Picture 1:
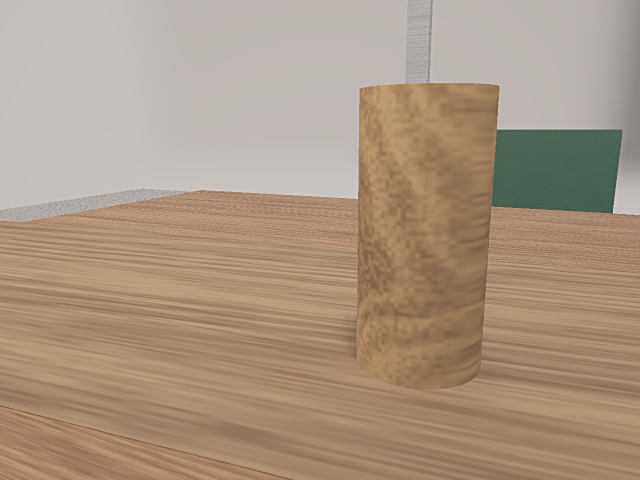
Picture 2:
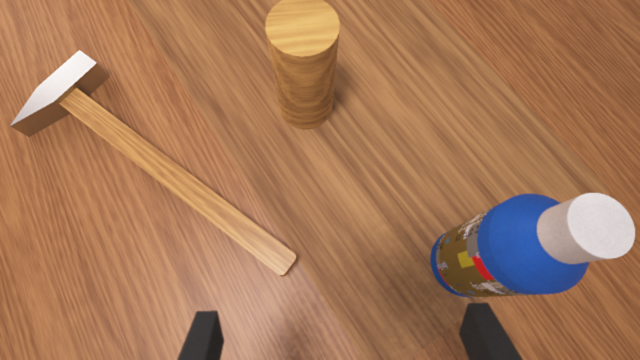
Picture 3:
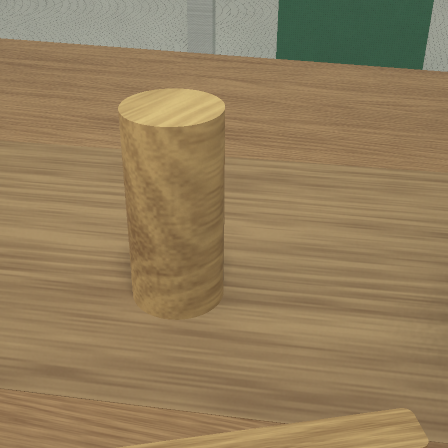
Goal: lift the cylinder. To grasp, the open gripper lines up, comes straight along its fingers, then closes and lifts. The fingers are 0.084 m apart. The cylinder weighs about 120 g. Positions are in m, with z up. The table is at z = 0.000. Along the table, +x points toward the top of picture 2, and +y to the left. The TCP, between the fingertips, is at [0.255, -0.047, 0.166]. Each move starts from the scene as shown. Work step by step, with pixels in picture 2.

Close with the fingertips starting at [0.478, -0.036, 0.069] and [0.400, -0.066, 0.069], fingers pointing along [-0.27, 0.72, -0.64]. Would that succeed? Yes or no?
Open fingertips: [313, 11] and [354, 99]
Their height above the table: 0.069 m
Way in: clear.
The fingers overlap it by 0.009 m from their tips.
They only catch its edge, so the first finger pushes it aside.
Answer: No

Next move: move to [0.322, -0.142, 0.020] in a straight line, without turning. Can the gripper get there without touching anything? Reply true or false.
Path of the gripper's tip: [343, 322] to [449, 221]
Height above the table: 0.166 m to 0.020 m
After 0.075 m, a finger hits the bottle at [498, 263].
Answer: false

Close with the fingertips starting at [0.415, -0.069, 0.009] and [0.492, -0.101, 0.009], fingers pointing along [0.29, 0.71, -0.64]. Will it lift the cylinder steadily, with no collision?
Open fingertips: [350, 119] and [382, 46]
Their height above the table: 0.009 m
Way in: clear.
Between the pads: nothing. They close 0.019 m short of it.
Answer: No
